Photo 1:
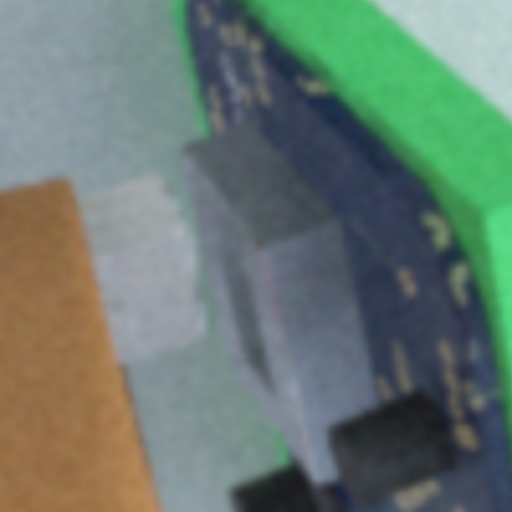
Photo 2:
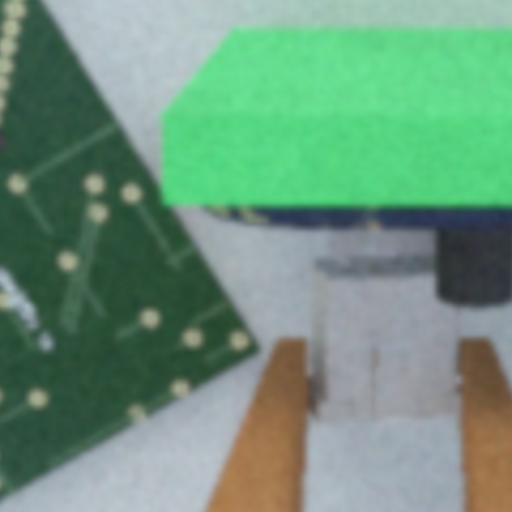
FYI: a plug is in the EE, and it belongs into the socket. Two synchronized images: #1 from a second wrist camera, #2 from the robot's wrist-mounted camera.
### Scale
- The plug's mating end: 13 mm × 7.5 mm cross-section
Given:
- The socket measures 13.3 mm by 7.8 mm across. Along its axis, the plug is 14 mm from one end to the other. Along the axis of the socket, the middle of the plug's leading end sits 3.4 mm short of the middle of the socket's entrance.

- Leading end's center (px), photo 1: (182, 254)
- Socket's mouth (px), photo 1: (244, 315)
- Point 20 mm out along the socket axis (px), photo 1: (18, 406)
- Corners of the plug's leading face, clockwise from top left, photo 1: (157, 167), (190, 228), (207, 338), (175, 277)
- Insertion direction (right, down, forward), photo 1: [0.92, -0.36, 0.14]
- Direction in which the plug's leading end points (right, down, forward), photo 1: [0.94, -0.32, 0.11]
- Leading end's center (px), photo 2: (385, 265)
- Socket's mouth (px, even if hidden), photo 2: (458, 233)
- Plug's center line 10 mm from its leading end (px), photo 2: (383, 365)
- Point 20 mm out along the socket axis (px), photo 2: (456, 438)
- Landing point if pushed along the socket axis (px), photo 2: (385, 230)
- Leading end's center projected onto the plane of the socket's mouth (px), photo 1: (221, 239)
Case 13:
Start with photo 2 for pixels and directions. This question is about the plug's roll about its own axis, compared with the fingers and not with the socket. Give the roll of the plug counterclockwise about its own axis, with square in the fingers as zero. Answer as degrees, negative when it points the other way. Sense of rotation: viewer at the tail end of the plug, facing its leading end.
-13
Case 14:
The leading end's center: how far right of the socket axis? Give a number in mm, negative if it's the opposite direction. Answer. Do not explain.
-6.8
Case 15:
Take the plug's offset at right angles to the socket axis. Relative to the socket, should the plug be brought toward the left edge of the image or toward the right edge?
It should be brought toward the right edge.
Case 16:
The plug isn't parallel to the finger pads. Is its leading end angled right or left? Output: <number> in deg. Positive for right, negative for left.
1
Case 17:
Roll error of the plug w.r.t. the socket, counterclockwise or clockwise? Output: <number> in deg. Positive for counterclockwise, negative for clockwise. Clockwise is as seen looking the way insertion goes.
-13
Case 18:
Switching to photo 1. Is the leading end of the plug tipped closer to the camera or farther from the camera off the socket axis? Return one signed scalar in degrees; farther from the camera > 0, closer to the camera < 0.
-1
